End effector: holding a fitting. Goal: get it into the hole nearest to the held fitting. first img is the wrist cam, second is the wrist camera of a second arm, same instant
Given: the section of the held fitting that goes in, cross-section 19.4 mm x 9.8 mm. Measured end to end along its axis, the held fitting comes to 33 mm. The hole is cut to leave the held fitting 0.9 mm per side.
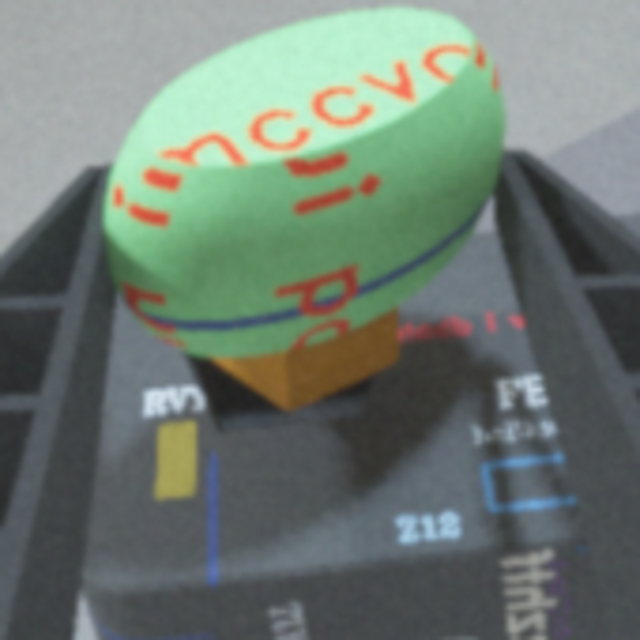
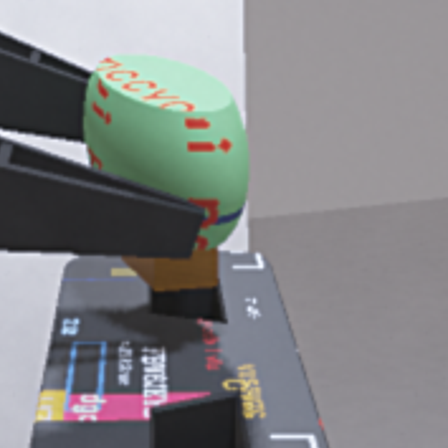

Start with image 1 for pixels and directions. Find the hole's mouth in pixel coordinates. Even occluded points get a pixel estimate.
[288, 372]
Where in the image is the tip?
[317, 353]
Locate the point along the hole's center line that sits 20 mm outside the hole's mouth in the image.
[259, 224]
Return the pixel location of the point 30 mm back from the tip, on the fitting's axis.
[311, 108]
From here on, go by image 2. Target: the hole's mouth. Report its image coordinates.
[185, 295]
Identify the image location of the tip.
[163, 269]
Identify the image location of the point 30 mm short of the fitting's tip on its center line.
[161, 98]
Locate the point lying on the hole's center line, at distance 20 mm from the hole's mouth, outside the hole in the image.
[184, 184]
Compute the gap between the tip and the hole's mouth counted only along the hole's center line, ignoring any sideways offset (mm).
6.3 mm
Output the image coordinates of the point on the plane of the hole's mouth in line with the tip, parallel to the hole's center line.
[163, 304]
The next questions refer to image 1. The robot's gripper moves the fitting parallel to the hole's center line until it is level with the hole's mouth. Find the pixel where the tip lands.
[325, 398]
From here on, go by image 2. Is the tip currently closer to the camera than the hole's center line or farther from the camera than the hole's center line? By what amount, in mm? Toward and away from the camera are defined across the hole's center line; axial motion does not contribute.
Closer, 3.6 mm
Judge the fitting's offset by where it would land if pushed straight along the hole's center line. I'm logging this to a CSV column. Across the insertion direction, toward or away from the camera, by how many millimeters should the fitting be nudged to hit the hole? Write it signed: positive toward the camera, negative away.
-3.6
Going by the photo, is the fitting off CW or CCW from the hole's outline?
It's off 27° CCW.
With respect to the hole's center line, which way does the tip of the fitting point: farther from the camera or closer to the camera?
Farther
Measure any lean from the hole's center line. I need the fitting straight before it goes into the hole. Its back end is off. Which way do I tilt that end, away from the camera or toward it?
Away from the camera.
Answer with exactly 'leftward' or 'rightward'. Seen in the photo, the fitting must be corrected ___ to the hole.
rightward
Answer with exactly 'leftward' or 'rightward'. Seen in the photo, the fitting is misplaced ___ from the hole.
leftward
